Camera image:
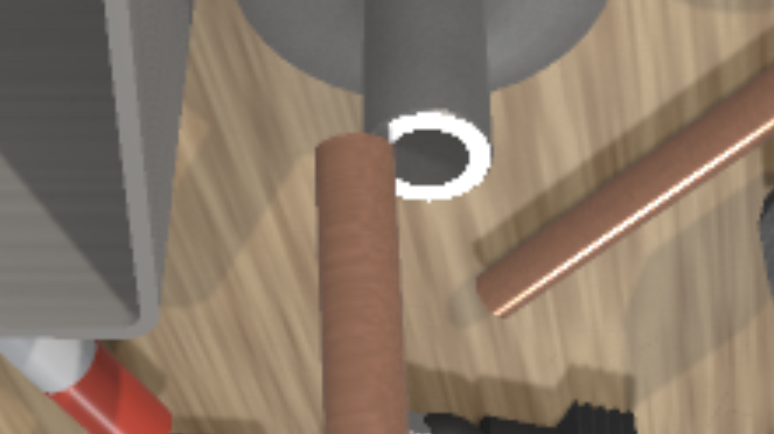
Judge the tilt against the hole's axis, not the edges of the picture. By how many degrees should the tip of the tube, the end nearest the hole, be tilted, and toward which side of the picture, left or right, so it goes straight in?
2.5° to the right

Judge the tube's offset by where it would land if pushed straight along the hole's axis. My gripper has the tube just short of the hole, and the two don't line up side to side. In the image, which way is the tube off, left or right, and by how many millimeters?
Left, 8.7 mm

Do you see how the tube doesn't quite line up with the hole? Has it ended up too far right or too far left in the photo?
It's ended up too far left.

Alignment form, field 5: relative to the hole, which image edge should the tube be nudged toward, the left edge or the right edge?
Right edge

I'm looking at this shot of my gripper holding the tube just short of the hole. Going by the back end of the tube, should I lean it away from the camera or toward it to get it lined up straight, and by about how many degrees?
Toward the camera, 17.4°

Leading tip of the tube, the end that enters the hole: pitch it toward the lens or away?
Away

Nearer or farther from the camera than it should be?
nearer

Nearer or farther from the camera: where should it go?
farther
